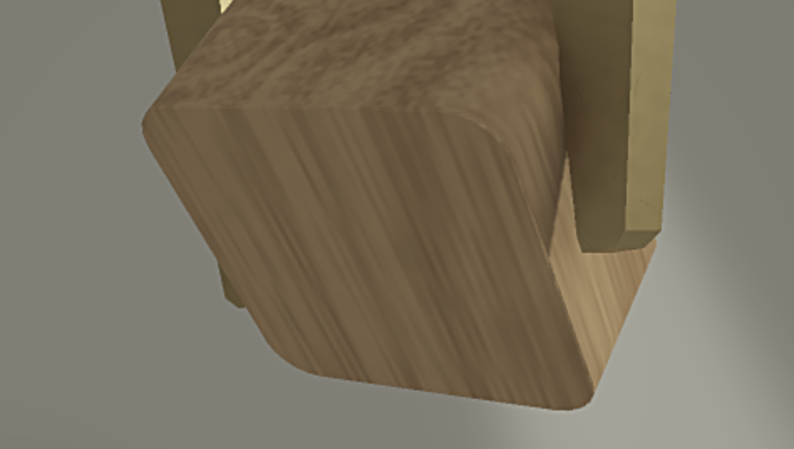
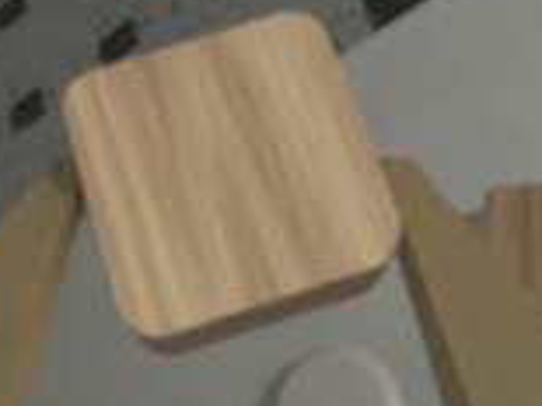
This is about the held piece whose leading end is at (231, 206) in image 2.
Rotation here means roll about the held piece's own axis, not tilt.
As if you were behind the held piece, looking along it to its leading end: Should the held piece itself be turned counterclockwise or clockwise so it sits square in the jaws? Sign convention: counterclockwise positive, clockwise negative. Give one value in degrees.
-18
